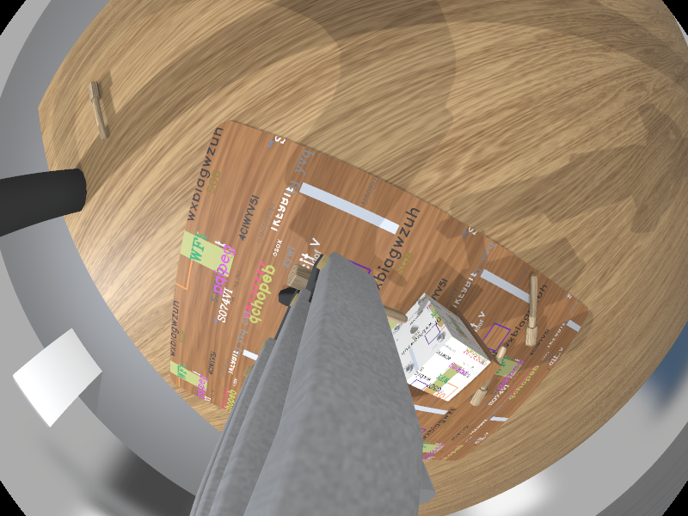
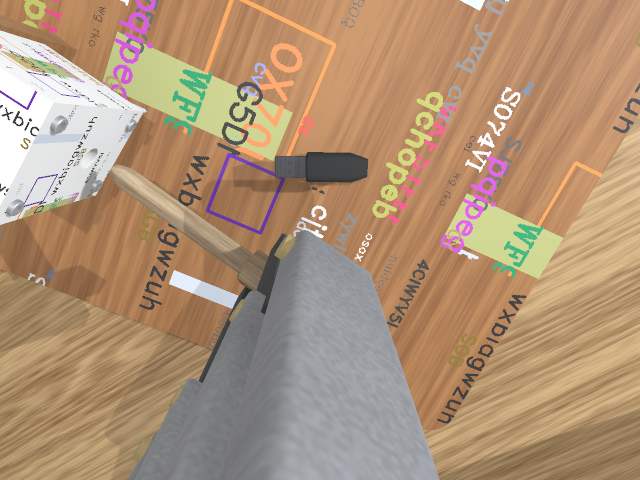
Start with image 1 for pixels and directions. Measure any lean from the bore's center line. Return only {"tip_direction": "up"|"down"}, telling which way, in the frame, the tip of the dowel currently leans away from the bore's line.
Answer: {"tip_direction": "up"}

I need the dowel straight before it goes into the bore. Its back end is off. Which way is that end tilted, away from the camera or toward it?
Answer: Toward the camera.

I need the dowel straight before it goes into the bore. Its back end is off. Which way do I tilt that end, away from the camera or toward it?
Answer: Away from the camera.

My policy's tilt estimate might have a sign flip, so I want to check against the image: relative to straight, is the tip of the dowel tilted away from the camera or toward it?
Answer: The tip is tilted away from the camera.

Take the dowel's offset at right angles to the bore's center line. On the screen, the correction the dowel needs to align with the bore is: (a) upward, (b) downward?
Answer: (b) downward

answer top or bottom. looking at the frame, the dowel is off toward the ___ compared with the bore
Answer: top

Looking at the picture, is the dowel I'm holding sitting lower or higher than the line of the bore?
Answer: higher

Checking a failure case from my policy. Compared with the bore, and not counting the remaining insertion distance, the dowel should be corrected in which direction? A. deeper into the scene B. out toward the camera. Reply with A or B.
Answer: B
